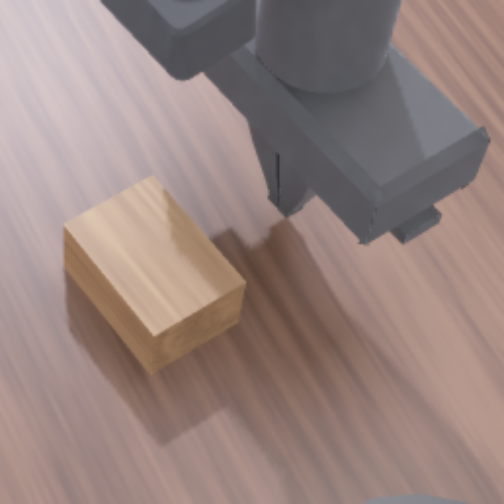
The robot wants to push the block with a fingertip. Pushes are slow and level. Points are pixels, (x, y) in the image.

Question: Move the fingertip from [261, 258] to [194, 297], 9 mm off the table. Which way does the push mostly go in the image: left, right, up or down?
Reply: left

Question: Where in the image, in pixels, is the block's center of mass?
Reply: [151, 273]

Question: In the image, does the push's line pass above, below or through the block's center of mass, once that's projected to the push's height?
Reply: Below it

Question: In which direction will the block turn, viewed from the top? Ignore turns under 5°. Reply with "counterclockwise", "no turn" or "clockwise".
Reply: clockwise
